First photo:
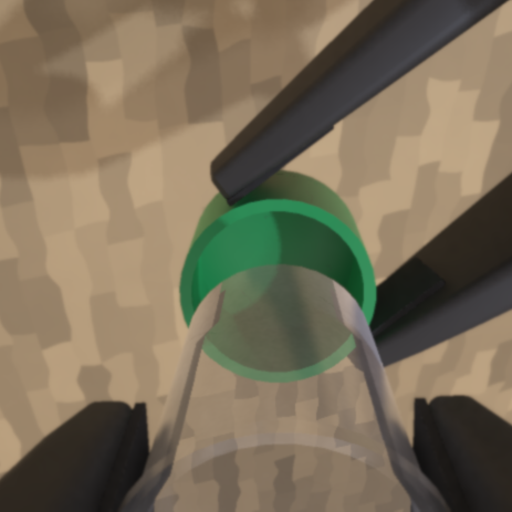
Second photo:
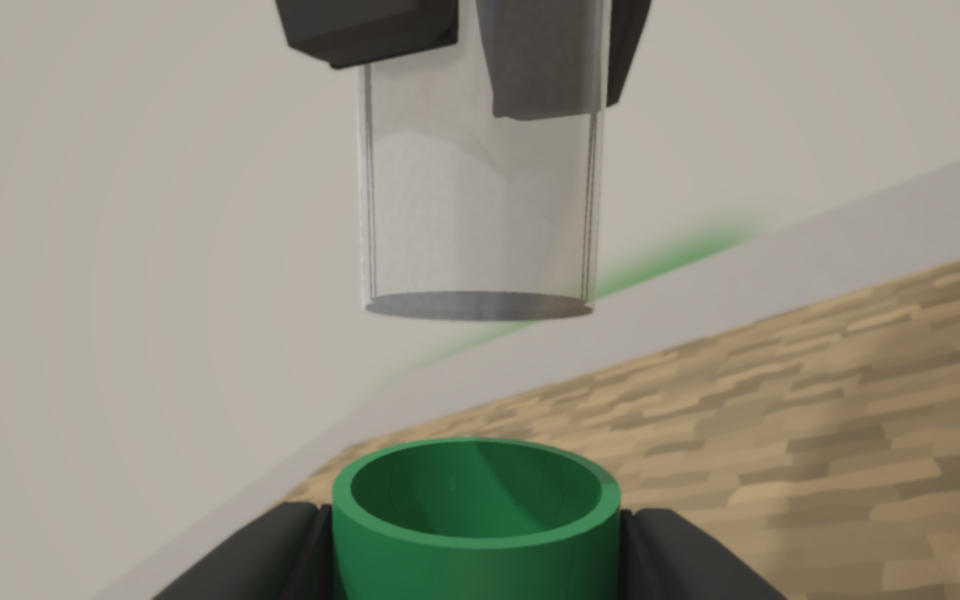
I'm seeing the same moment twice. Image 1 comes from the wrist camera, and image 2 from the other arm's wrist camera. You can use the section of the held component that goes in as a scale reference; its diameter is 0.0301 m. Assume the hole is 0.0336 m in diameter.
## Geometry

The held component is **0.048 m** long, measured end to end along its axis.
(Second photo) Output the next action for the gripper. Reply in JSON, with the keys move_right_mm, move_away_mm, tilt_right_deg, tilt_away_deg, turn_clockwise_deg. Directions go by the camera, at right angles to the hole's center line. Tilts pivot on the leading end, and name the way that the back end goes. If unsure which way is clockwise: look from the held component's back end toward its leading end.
{"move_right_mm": 0.0, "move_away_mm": 0.0, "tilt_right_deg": 0, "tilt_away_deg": 0, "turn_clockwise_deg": 0}
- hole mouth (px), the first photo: [277, 294]
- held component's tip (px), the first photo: [278, 352]
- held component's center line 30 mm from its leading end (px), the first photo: [281, 471]
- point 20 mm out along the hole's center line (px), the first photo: [278, 341]
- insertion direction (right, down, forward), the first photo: [0.01, -0.25, 0.97]
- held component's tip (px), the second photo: [478, 307]
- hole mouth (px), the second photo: [476, 480]
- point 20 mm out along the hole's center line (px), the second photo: [478, 334]
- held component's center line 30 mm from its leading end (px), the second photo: [481, 71]
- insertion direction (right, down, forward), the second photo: [-0.01, 0.99, 0.10]
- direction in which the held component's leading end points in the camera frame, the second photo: [-0.01, 0.99, 0.10]
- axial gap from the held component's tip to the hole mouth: 23.6 mm
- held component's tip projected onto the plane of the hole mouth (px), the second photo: [476, 480]
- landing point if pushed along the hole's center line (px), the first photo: [277, 294]
